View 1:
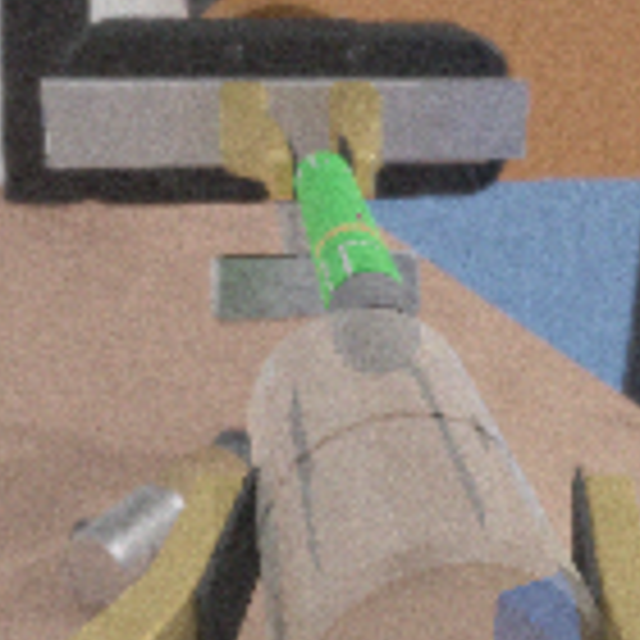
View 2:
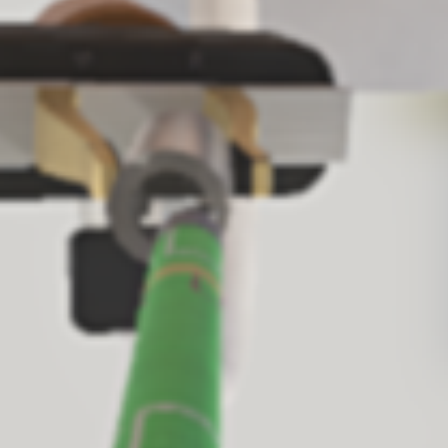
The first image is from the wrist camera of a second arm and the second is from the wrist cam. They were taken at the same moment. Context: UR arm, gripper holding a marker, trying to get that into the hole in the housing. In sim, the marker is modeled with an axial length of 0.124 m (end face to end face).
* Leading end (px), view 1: [379, 337]
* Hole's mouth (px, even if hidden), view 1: [361, 410]
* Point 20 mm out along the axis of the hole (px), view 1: [343, 349]
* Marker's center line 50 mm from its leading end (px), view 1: [344, 238]
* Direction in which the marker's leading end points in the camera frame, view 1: [0.23, 0.31, -0.92]
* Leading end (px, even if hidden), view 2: [190, 238]
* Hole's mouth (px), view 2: [168, 209]
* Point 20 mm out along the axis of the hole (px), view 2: [162, 234]
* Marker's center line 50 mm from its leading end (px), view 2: [179, 337]
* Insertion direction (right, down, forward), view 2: [-0.03, -0.31, 0.95]
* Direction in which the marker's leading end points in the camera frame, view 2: [-0.05, -0.32, 0.95]
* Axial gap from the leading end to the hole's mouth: 26.0 mm
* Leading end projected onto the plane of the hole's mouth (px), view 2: [195, 204]
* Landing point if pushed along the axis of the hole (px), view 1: [409, 414]
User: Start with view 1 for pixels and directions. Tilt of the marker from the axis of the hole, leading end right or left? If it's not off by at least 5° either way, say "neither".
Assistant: neither
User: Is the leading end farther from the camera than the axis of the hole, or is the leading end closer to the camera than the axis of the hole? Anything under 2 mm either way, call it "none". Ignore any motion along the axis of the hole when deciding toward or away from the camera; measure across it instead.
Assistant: Farther
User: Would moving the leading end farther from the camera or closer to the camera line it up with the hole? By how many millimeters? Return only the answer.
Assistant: Closer, 2.8 mm
